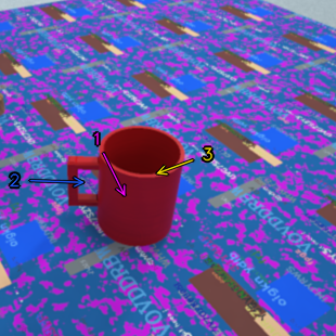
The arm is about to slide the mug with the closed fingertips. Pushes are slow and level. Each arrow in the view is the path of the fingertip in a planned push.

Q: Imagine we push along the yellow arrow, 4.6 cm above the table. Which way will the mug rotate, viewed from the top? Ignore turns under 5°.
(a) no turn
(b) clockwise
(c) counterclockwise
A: a
